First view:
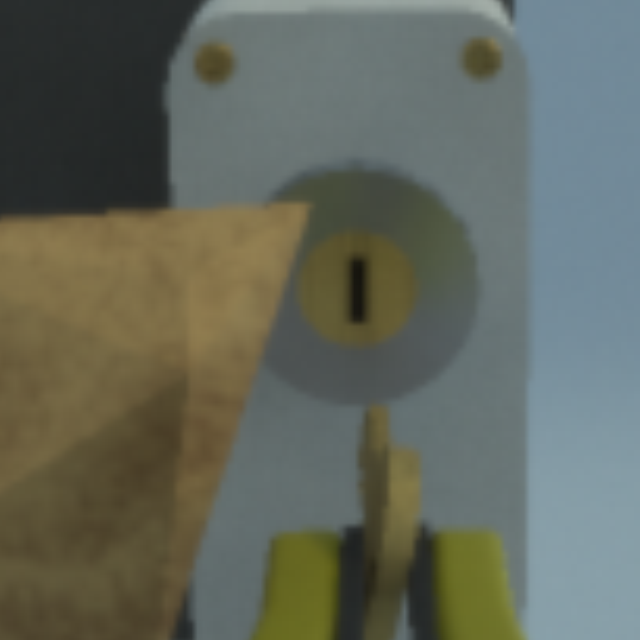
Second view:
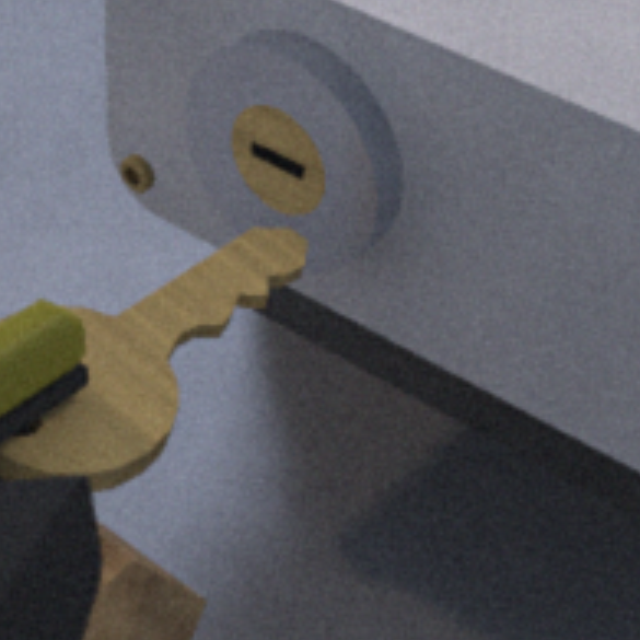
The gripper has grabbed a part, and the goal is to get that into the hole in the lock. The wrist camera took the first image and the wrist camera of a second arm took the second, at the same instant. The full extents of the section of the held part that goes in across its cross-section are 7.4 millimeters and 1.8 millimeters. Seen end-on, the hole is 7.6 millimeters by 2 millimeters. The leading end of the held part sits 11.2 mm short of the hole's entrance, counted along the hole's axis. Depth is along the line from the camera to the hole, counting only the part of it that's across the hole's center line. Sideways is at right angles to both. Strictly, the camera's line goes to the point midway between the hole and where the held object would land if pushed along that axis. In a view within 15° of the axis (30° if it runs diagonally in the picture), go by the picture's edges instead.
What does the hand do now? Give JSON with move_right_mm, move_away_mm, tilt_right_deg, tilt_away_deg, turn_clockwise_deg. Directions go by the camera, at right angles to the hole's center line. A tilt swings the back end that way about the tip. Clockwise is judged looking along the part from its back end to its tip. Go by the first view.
{"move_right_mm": -1.7, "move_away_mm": -12.0, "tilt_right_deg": -2, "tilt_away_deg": 0, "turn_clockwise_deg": -12}

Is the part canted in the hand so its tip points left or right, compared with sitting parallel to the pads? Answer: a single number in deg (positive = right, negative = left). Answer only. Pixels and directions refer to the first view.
-2

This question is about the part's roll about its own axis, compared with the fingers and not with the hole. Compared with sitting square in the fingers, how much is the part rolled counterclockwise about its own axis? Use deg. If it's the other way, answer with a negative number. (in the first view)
-12
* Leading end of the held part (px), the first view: [370, 427]
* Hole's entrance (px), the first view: [357, 289]
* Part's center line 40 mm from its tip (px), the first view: [387, 587]
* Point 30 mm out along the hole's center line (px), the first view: [354, 378]
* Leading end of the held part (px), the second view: [298, 241]
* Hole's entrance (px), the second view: [277, 160]
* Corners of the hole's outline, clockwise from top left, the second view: [251, 139], [304, 165], [304, 181], [251, 155]
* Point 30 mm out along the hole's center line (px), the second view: [78, 291]
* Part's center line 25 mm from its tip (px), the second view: [124, 357]
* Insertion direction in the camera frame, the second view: [0.57, -0.37, 0.73]
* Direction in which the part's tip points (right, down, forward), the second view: [0.56, -0.34, 0.75]
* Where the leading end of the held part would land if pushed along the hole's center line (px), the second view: [365, 193]
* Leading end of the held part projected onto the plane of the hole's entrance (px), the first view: [370, 392]

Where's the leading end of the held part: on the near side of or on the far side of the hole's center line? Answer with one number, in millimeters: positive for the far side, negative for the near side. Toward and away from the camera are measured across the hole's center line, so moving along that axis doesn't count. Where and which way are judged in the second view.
-8.9

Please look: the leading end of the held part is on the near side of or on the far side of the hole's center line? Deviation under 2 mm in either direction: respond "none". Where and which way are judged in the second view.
Near side
